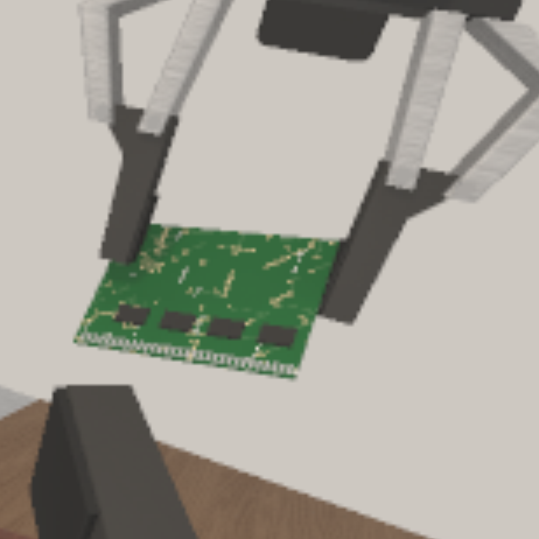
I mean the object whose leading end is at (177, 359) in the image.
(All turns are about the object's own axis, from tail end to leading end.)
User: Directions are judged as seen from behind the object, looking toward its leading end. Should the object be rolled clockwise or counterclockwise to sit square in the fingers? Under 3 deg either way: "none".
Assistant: Counterclockwise
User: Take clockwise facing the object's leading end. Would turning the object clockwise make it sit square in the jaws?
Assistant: Yes
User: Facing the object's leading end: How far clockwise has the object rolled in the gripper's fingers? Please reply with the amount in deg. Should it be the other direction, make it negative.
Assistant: -13
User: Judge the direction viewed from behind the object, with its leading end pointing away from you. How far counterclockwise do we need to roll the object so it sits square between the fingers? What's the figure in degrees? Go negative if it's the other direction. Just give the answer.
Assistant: 13
